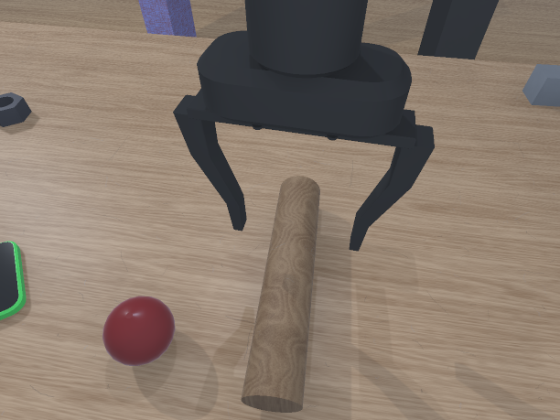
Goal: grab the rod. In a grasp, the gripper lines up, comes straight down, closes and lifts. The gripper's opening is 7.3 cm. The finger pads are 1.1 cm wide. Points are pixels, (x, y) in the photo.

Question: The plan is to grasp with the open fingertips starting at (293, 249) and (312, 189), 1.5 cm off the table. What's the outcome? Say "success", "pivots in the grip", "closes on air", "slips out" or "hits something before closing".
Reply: hits something before closing
